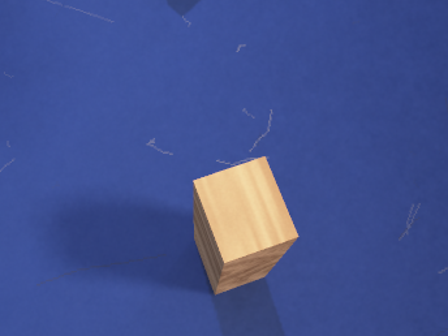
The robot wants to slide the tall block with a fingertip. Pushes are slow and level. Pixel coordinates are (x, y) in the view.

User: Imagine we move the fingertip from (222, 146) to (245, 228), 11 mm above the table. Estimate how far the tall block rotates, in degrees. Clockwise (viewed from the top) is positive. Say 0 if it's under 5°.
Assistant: 26
